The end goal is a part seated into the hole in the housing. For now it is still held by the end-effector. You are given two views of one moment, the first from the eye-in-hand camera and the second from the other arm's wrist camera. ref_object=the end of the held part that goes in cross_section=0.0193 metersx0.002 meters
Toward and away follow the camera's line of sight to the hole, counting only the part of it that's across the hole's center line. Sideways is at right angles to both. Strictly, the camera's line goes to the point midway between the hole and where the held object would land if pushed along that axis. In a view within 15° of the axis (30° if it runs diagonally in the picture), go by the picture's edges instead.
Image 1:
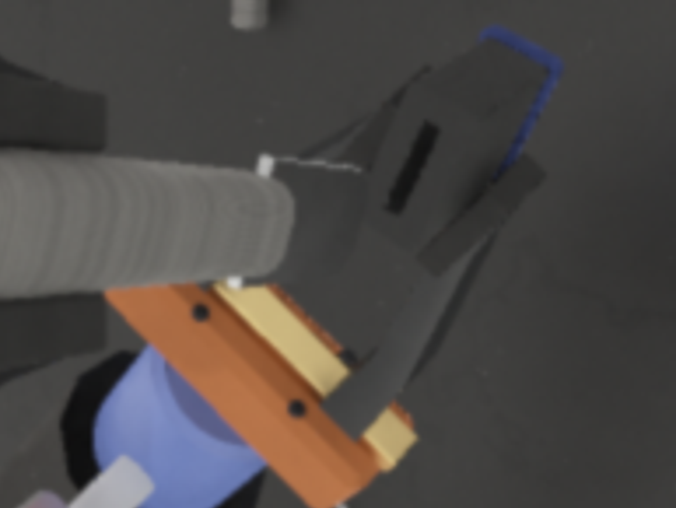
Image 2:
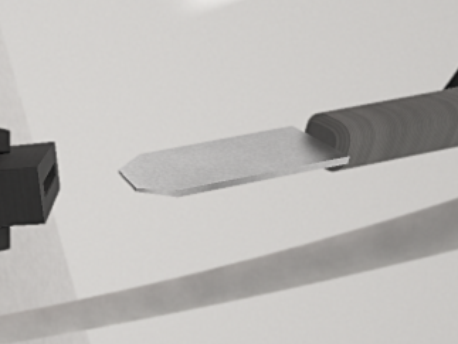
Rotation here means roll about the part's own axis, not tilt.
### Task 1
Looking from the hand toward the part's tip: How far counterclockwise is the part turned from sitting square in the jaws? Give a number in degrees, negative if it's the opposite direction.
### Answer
-16

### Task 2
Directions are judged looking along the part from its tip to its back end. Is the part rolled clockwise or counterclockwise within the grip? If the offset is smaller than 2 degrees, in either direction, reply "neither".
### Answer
Counterclockwise

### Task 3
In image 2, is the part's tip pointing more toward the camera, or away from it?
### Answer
Toward
